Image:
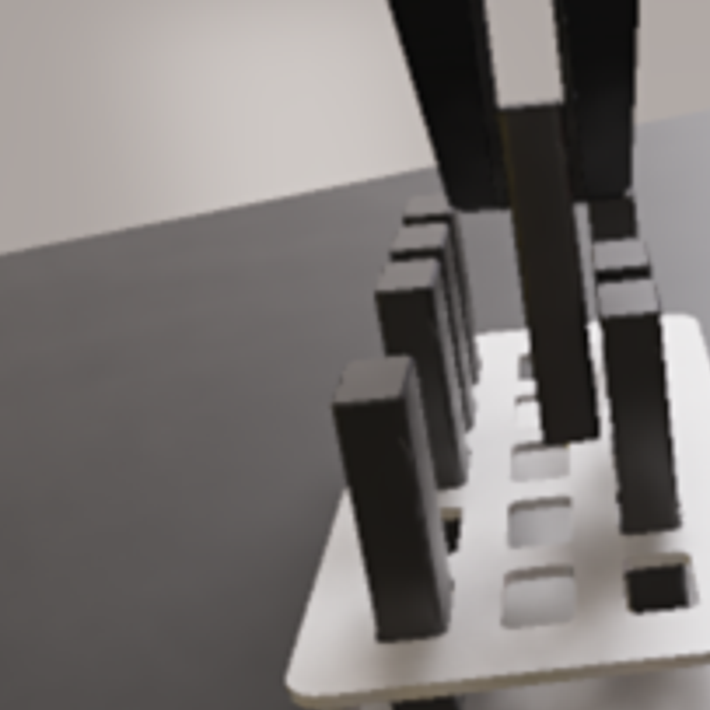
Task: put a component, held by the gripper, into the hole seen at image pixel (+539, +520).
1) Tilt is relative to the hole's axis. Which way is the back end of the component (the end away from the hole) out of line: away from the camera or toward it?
Away from the camera
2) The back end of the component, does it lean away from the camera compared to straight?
Yes
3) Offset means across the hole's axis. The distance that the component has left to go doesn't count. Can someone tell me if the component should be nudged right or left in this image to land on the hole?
It should be nudged left.
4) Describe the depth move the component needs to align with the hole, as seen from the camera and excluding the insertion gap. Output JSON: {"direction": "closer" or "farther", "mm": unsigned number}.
{"direction": "closer", "mm": 5.8}
